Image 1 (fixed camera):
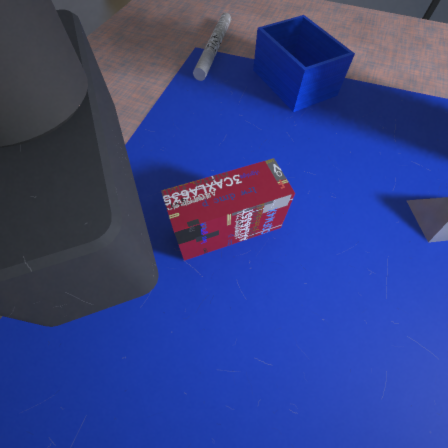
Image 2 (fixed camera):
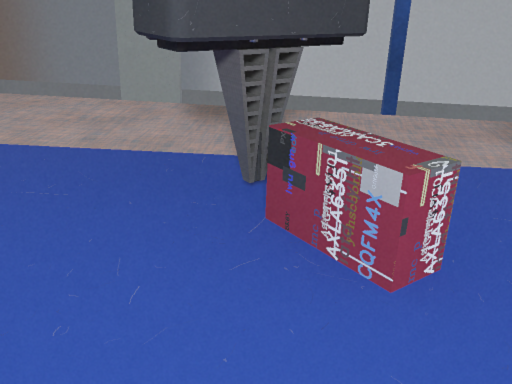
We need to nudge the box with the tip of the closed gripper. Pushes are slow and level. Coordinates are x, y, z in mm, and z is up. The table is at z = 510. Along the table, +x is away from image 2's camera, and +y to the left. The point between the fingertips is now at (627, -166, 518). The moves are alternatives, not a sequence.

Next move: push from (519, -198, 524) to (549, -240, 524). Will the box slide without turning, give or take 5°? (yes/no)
no

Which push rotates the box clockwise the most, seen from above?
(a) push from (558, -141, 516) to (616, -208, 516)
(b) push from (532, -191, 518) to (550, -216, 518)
(a)

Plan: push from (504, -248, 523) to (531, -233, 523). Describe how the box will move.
It slides along with almost no turn.

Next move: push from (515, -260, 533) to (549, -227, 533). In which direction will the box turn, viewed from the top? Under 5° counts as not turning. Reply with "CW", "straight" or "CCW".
straight

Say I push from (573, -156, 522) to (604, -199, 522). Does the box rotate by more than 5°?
Yes

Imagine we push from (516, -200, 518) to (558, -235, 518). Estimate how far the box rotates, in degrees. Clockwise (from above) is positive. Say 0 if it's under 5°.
-49

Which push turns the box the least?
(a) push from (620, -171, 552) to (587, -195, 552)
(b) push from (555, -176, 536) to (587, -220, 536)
(a)

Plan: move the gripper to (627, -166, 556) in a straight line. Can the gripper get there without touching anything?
Yes
